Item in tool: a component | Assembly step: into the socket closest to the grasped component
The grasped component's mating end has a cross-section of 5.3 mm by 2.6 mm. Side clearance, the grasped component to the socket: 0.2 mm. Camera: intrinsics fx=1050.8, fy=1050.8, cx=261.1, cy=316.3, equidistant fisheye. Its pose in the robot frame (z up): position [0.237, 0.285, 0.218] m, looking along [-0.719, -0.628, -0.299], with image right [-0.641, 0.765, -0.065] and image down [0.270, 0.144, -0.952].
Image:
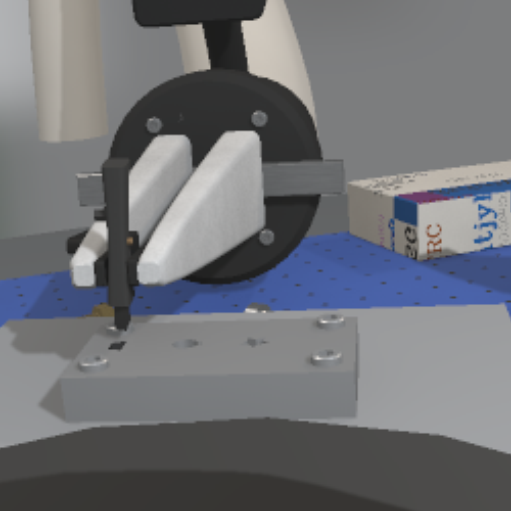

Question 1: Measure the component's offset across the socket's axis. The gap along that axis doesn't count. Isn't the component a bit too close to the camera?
No
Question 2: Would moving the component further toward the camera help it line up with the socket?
Yes
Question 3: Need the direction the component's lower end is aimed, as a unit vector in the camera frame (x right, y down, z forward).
[-0.01, 0.92, 0.39]
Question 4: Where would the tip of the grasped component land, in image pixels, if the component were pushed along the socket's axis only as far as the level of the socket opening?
[124, 339]
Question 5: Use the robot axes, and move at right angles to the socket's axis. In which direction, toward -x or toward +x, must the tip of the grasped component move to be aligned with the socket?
+x
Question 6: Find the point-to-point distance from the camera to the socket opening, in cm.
22.0 cm
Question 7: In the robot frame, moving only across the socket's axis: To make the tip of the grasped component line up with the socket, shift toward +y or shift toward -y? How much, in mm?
+y, 1.6 mm
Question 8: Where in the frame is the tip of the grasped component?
[122, 326]
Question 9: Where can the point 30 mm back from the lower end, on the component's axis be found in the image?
[116, 189]
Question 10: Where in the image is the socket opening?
[116, 345]
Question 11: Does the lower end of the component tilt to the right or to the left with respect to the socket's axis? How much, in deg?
left, 3°
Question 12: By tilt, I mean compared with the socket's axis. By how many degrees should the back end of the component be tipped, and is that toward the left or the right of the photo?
3°, toward the left.
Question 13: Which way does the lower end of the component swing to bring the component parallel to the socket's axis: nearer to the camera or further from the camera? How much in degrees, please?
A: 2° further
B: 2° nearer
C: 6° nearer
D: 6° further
C
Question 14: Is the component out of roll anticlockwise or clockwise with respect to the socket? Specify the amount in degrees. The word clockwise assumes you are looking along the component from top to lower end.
Hard to tell from this view: somewhere between 25° clockwise and 14° anticlockwise. A closer look or another angle would help.
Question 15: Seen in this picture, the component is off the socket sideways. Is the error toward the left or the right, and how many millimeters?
Toward the right, 1.7 mm
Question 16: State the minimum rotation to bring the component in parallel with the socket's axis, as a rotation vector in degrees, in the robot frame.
[7, -2, 0]
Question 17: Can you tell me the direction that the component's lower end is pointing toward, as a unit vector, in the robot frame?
[-0.03, -0.12, -0.99]
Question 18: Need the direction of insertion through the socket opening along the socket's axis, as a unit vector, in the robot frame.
[0.00, 0.00, -1.00]
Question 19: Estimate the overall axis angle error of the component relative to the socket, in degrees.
7°
